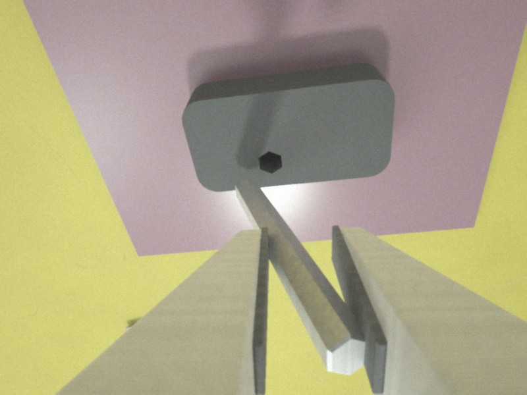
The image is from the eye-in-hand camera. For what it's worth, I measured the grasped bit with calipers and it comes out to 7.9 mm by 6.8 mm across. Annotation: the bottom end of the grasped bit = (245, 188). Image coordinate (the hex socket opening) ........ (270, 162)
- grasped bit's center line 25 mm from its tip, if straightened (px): (240, 241)
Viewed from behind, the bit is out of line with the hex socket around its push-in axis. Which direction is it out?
Clockwise
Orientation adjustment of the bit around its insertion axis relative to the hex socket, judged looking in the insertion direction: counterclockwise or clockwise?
counterclockwise
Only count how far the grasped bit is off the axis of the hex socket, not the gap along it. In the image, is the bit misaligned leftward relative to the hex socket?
Yes
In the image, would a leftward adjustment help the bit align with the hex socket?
No
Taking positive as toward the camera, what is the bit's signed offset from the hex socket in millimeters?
-5.5 mm
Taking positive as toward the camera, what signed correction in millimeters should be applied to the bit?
+5.5 mm
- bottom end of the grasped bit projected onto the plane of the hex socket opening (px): (247, 175)
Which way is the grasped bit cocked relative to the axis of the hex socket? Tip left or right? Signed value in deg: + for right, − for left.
-14
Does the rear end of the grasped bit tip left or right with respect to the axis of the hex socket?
right
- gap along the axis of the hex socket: 7.8 mm
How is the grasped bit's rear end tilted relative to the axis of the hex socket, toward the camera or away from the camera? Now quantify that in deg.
15° toward
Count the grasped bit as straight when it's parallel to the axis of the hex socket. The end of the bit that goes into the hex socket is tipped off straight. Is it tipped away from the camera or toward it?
away
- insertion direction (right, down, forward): [0.02, -0.58, 0.81]
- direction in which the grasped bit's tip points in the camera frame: [-0.25, -0.35, 0.90]
